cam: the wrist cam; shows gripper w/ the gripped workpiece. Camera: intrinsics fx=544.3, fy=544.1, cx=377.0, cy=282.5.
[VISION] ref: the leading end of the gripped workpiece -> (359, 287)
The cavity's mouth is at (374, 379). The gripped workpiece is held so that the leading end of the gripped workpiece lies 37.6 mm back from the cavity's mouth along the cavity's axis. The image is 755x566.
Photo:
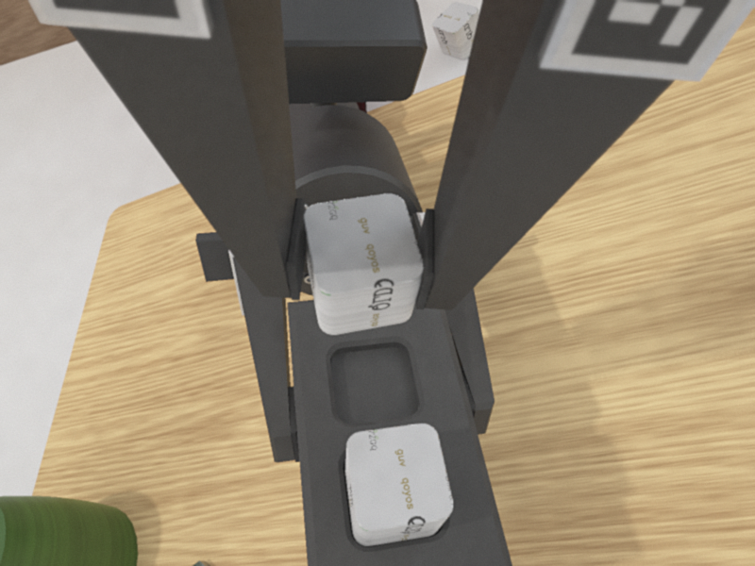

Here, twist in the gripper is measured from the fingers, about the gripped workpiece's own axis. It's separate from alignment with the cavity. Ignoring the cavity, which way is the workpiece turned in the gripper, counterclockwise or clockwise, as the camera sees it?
It's turned counterclockwise in the gripper.
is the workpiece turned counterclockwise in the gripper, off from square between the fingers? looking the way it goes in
yes
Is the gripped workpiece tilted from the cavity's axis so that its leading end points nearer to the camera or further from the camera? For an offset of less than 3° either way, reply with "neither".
further
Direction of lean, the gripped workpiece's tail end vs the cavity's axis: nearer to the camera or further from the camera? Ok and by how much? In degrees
nearer, 5.8°
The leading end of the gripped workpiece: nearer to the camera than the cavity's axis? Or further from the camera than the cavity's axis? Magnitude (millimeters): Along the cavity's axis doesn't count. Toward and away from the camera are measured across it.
further, 8 mm
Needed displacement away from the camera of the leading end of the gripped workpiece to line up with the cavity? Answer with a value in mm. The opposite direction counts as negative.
-8
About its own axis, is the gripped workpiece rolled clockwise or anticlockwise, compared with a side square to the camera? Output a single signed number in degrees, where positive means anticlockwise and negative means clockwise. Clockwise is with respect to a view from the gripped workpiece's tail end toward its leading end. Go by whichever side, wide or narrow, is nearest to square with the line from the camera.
15.5
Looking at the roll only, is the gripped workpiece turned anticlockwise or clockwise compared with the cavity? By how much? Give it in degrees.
anticlockwise, 4.0°
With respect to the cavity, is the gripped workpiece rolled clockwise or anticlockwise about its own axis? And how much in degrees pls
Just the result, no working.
anticlockwise, 4.0°
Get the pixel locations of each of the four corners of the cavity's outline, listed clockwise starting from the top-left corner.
(328, 347), (406, 338), (422, 413), (338, 424)
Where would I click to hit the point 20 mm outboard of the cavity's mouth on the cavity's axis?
(378, 348)
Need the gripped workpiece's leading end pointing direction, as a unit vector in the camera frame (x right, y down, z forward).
[-0.06, 0.48, 0.88]
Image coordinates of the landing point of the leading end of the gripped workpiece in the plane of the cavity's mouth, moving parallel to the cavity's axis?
(355, 354)
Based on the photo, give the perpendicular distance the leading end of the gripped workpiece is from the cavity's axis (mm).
10 mm
